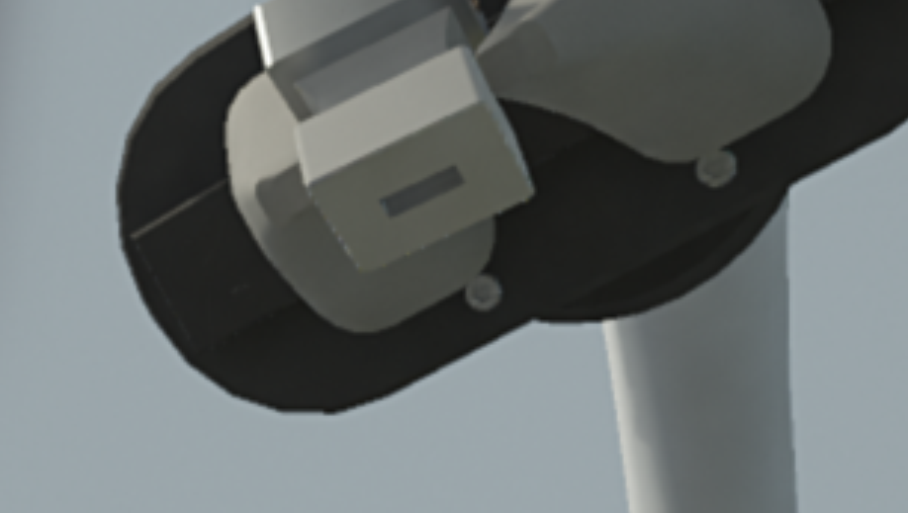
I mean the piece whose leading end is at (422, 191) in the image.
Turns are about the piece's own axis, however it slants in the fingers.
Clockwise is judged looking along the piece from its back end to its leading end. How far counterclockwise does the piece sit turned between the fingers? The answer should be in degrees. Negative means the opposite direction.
+9
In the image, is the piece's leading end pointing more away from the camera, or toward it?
Toward
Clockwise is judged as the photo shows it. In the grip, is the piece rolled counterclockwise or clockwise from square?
Clockwise
